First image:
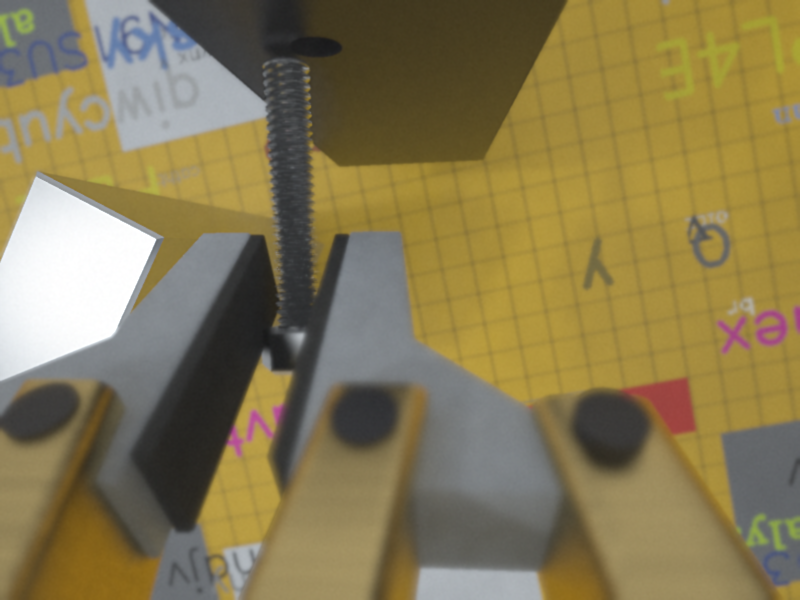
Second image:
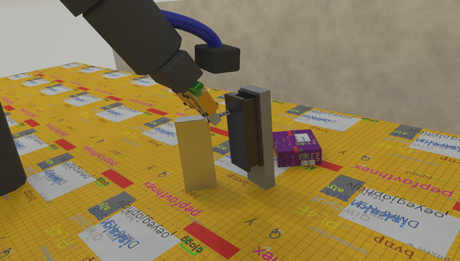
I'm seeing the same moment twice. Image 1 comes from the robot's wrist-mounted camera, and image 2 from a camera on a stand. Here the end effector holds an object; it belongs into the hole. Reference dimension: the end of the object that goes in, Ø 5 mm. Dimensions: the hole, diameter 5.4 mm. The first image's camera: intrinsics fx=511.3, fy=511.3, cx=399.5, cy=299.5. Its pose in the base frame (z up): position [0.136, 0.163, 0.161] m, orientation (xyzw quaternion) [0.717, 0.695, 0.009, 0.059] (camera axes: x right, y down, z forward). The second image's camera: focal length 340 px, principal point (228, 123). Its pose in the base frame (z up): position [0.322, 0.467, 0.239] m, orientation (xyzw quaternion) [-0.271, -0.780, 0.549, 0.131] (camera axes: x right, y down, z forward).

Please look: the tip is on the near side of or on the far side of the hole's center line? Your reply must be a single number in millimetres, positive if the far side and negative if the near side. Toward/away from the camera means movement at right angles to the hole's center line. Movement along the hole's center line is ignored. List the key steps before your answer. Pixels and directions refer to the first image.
The first image: tip at (285, 64), hole at (315, 47)
The second image: tip at (228, 112), hole at (231, 111)
Let g be the gap along the axis, d the offset away from the first image's camera, and s the offset to the right in the first image
s ≈ -3.2 mm
In the first image it looks 1.7 mm out along the axis: 0.93 g + 0.36 d + 0.01 s = 1.7
In the second image it looks 0.4 mm across the axis (down is positive): 0.8 d + 0.59 s = 0.4
Solving: g = 0.8 mm, d = 2.9 mm
So: 2.9
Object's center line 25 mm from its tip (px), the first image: (298, 299)
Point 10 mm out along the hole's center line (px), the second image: (224, 113)
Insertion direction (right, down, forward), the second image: [0.82, -0.28, 0.50]
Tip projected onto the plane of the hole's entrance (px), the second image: (229, 112)
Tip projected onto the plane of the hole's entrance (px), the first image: (285, 57)
